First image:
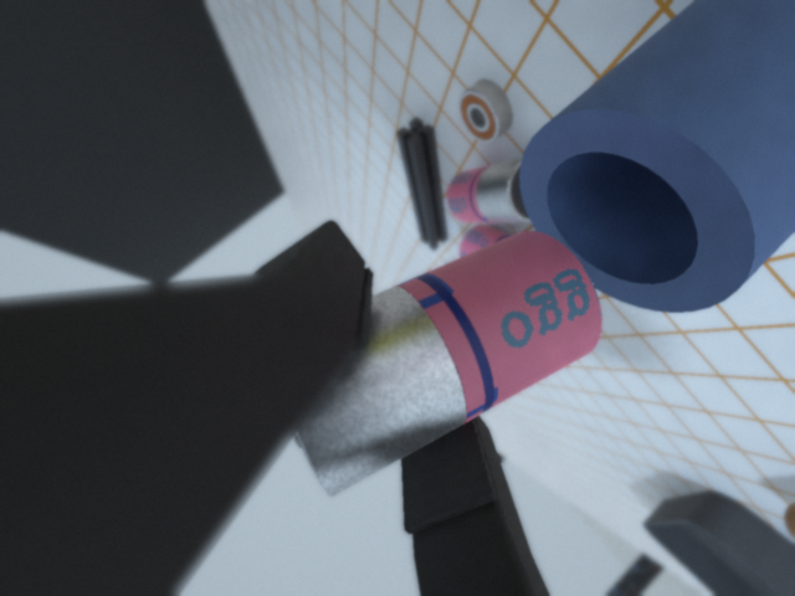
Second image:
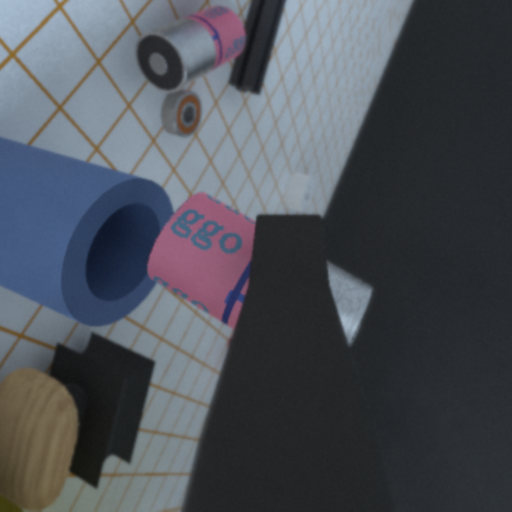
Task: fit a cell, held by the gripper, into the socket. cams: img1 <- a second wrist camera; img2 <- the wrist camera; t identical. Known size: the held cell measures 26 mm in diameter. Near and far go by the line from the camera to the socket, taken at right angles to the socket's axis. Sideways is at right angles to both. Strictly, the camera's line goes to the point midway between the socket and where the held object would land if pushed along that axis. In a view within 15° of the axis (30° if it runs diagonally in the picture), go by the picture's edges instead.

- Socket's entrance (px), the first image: (611, 223)
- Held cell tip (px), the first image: (545, 295)
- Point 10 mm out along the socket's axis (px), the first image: (572, 259)
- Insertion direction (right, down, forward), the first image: [0.75, -0.65, 0.15]
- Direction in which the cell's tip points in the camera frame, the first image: [0.88, -0.39, 0.25]
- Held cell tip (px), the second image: (179, 234)
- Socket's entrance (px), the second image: (126, 251)
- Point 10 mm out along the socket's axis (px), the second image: (155, 262)
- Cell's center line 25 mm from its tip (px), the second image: (260, 282)
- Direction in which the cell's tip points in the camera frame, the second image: [-0.87, -0.47, 0.16]
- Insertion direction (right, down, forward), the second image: [-0.91, -0.24, 0.35]
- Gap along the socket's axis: 14 mm
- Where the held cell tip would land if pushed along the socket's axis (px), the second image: (137, 220)
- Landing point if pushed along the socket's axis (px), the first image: (595, 249)
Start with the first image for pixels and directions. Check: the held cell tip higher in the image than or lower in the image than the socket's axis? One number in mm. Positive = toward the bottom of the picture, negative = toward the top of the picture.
1
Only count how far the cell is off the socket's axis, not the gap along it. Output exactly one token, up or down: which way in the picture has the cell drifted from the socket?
down
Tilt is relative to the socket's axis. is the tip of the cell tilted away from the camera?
yes
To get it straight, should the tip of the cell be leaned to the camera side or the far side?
Lean it 10° to the camera side.
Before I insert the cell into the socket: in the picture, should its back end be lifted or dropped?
Dropped
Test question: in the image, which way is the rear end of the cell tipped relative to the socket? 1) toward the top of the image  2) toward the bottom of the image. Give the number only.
1
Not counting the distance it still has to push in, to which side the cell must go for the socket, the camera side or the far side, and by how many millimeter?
To the camera side, 9 mm.
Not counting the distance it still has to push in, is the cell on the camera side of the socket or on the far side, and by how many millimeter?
On the far side, 9 mm.
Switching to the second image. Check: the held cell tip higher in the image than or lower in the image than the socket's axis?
Higher
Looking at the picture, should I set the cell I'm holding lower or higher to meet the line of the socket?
lower
